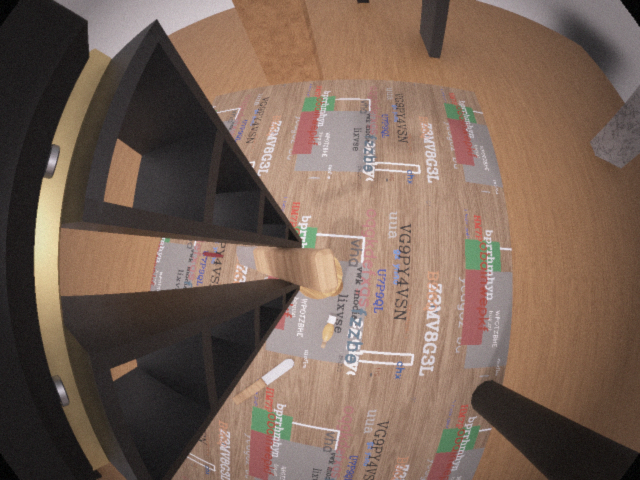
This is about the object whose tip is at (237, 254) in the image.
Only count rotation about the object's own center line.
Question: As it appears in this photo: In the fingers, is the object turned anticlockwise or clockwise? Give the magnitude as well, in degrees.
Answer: anticlockwise, 14.5°
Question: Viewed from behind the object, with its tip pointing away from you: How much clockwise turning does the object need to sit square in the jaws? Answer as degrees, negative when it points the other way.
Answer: +14.5
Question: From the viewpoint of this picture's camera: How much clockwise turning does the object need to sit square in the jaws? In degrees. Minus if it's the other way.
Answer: +14.5
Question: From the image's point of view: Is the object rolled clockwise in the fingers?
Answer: no
